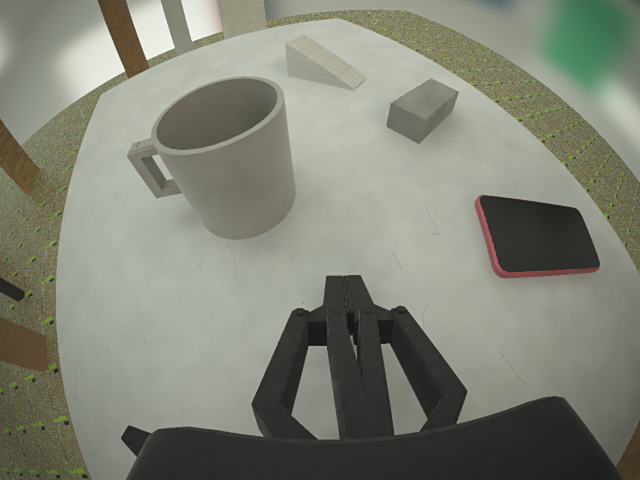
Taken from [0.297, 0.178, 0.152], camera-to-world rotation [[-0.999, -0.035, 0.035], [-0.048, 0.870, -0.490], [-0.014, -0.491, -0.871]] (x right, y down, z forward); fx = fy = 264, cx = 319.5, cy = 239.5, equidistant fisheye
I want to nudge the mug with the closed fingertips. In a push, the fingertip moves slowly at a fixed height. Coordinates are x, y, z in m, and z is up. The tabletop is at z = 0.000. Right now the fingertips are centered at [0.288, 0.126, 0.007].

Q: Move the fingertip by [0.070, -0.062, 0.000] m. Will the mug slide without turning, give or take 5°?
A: Yes

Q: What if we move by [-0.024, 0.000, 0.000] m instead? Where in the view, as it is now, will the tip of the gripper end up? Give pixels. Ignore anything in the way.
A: [383, 286]

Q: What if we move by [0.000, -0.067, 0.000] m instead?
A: [343, 195]

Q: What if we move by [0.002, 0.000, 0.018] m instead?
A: [342, 274]
